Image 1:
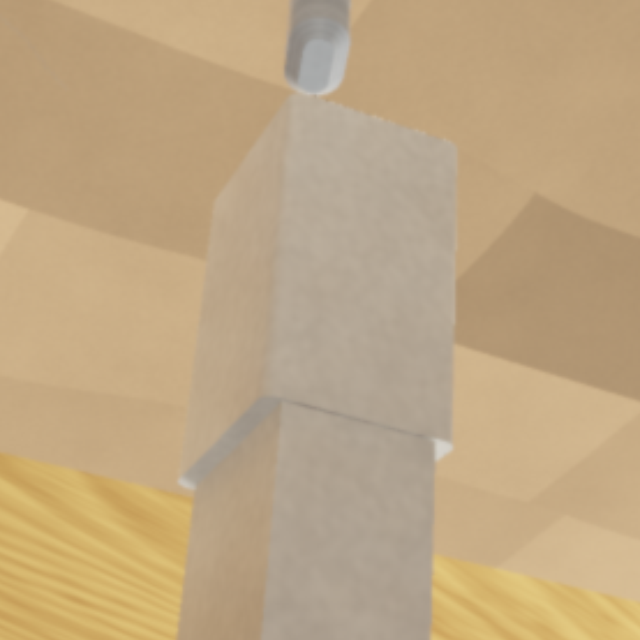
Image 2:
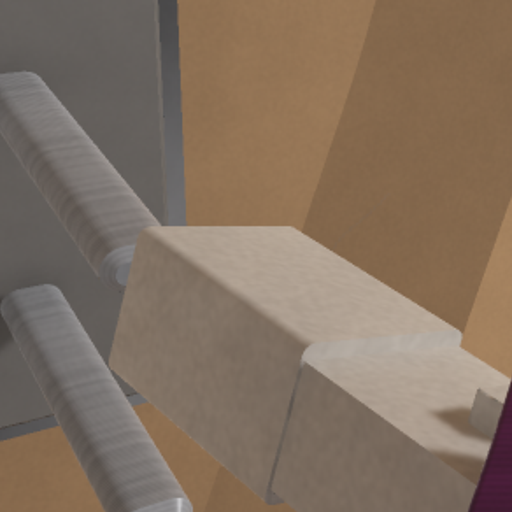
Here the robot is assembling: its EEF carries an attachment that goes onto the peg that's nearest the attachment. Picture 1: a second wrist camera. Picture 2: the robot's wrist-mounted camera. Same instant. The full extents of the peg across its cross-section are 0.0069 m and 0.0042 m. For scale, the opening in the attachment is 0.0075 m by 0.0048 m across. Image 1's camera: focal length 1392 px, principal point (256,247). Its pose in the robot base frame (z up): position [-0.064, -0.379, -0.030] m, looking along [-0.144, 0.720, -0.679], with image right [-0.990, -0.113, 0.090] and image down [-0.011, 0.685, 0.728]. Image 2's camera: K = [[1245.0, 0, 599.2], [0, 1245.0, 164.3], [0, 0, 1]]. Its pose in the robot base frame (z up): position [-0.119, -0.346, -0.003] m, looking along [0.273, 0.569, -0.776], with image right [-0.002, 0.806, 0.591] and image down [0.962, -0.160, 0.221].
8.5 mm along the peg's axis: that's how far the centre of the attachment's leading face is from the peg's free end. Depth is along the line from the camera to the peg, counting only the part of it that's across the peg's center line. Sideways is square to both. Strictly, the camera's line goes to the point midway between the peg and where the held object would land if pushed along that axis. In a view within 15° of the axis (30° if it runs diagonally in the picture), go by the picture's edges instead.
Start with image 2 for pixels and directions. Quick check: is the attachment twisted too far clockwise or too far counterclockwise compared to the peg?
clockwise

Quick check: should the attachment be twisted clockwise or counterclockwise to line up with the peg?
counterclockwise

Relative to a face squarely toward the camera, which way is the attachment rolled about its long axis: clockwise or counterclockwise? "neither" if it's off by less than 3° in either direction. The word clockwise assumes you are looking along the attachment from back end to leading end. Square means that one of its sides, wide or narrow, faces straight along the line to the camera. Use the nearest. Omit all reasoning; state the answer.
counterclockwise

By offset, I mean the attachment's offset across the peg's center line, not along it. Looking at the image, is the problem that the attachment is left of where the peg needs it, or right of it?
It's right of it.

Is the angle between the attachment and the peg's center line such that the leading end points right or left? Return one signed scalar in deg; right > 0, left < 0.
-10

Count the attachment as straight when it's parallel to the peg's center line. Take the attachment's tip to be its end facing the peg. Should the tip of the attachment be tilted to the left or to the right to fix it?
The tip should be tilted to the right.

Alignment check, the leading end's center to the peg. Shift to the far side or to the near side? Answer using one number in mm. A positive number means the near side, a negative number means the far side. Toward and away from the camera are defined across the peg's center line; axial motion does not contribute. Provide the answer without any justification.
-0.4

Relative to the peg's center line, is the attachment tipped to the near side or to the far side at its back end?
far side

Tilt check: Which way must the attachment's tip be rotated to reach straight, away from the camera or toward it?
The tip must be rotated 6° away from the camera.
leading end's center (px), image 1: (331,174)
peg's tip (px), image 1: (316,66)
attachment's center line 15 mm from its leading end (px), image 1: (315,375)
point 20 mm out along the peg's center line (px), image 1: (304,278)
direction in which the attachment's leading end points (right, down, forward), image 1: [0.09, -0.84, 0.54]
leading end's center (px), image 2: (204,294)
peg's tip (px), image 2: (145,270)
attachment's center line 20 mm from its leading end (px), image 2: (360,407)
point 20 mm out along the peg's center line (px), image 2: (234,389)
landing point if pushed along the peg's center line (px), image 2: (168,249)
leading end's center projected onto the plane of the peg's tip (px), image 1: (334,91)
